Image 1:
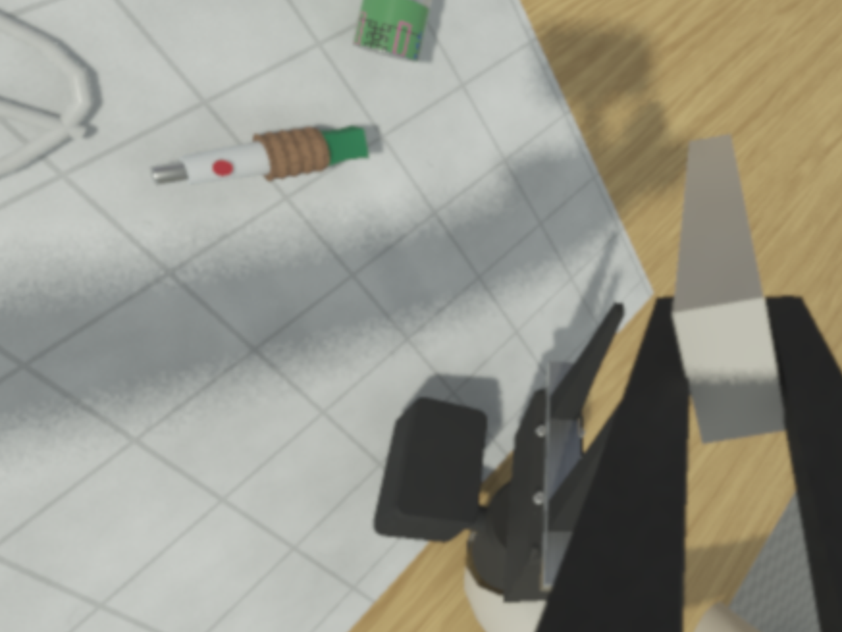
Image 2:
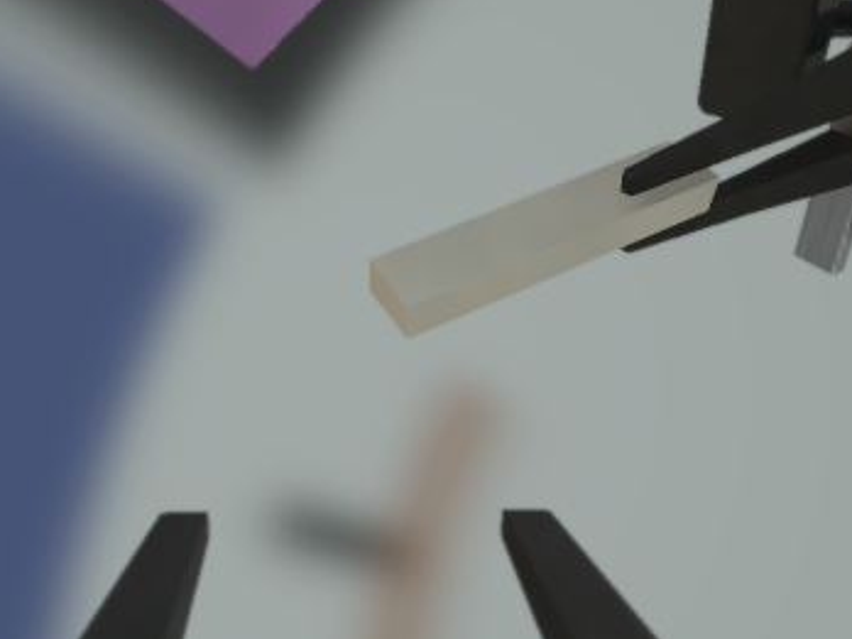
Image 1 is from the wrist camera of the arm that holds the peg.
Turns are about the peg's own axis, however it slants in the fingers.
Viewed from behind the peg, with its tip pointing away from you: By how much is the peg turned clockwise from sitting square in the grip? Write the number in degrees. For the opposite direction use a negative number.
-10
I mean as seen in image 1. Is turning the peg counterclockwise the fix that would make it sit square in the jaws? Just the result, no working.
No
